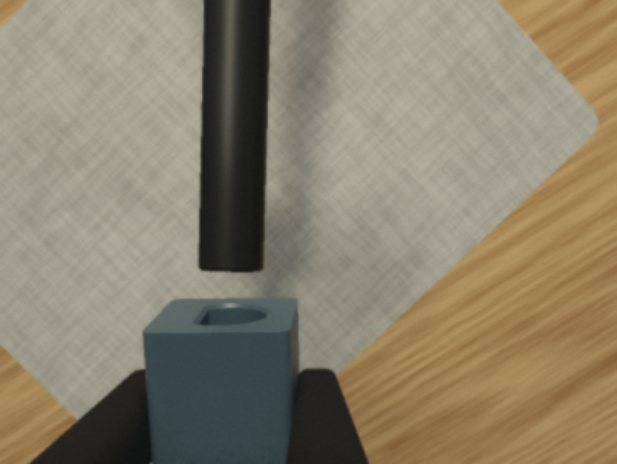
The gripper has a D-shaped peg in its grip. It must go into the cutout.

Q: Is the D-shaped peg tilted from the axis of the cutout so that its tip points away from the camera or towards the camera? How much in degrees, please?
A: Towards, 8°

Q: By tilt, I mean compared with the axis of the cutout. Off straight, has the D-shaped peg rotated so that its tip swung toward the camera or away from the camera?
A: Toward the camera

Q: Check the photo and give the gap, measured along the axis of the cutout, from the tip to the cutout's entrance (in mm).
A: 5.6 mm

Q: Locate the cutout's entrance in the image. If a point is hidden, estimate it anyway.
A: (225, 313)

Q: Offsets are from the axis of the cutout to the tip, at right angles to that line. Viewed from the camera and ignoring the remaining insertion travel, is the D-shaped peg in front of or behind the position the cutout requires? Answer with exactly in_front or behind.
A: behind

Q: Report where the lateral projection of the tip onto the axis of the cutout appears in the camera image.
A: (224, 281)

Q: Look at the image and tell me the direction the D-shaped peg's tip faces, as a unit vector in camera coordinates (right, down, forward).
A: [-0.03, 1.00, 0.06]

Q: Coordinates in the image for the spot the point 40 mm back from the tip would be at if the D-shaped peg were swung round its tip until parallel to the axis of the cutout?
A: (215, 42)

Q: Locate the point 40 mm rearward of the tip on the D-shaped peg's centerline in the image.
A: (231, 48)

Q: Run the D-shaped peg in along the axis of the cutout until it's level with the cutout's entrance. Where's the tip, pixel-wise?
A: (227, 300)

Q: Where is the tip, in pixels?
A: (226, 270)
